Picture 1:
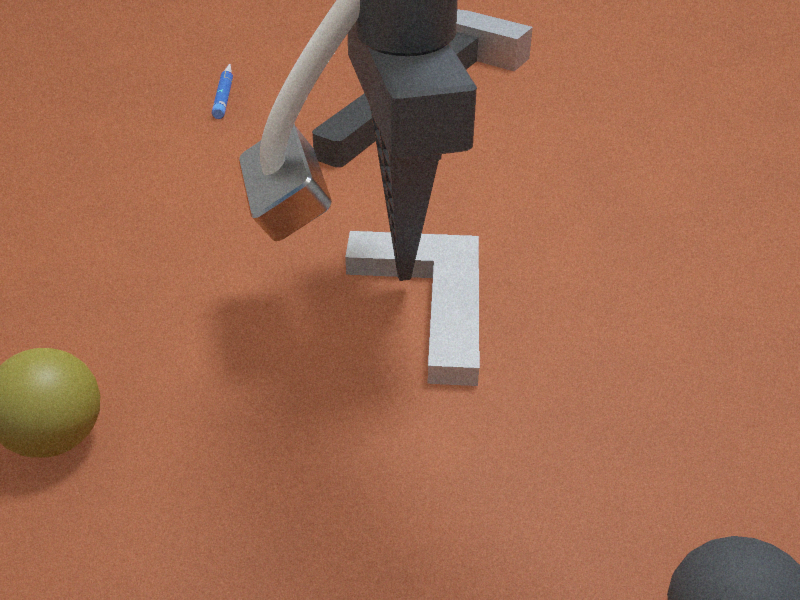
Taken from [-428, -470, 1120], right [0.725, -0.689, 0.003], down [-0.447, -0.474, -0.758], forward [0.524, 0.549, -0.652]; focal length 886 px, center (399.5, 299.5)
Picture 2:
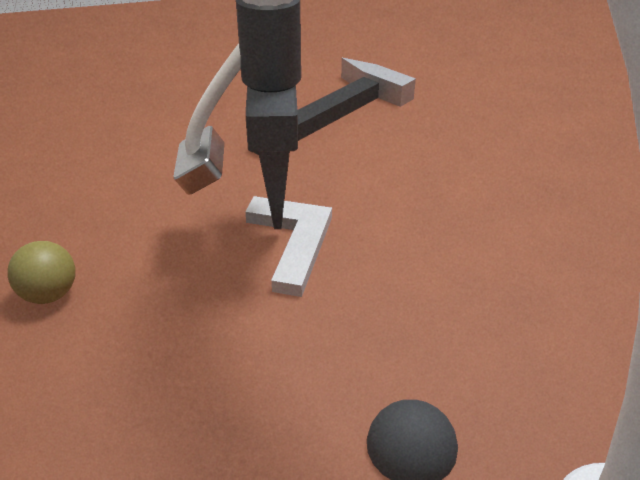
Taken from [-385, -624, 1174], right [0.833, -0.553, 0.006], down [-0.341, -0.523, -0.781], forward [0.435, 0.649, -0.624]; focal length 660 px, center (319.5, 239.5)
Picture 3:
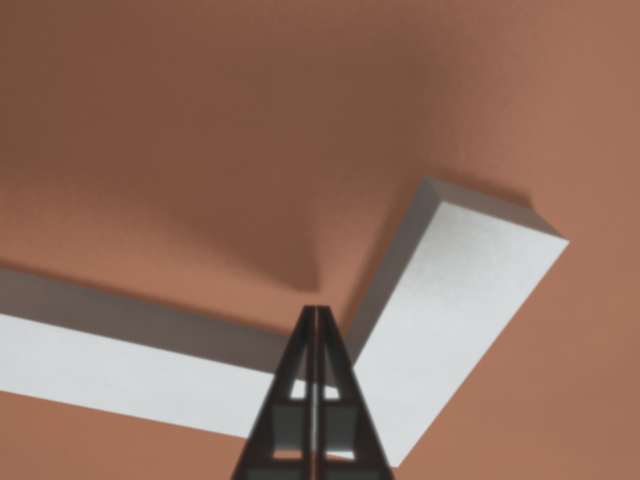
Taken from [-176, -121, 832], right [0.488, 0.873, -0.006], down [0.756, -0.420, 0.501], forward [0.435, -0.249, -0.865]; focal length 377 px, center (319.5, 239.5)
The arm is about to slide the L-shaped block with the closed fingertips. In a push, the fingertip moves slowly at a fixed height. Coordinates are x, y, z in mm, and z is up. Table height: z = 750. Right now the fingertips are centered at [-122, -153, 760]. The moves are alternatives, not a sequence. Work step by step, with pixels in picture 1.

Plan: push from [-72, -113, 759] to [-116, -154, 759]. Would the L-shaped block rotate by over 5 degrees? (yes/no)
Center of mass: [433, 287]
Path: [415, 221] to [410, 276]
Looking along the push, its line passes 15 mm right of the center of mass.
Pushing on the right turns it counterclockwise.
Answer: yes

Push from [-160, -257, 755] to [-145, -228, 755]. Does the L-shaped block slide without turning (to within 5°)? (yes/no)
Center of mass: [433, 287]
Path: [482, 401] to [463, 360]
Looking along the push, its line passes 2 mm left of the center of mass.
That leaves almost no lever to turn it.
Answer: yes

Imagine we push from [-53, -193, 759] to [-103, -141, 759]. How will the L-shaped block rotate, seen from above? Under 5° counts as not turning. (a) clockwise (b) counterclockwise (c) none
Center of mass: [433, 287]
Path: [520, 261] to [411, 257]
Looking along the push, its line passes 28 mm right of the center of mass.
Pushing on the right turns it counterclockwise.
Answer: b

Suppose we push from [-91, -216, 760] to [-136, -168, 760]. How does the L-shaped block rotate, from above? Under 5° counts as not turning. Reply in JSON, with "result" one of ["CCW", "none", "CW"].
Center of mass: [433, 287]
Path: [509, 303] to [404, 298]
Looking along the push, its line passes 15 mm left of the center of mass.
Pushing on the left turns it clockwise.
Answer: {"result": "CW"}

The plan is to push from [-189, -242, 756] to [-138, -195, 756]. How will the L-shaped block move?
Center of mass: [433, 287]
Path: [427, 410] to [431, 325]
The line of the push goes through the center of mass.
That leaves almost no lever to turn it.
Answer: It slides along with almost no turn.

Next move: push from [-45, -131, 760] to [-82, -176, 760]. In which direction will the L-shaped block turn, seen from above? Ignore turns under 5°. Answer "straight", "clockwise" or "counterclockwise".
Center of mass: [433, 287]
Path: [461, 215] to [472, 266]
Looking along the push, its line passes 27 mm left of the center of mass.
Pushing on the left turns it clockwise.
Answer: clockwise
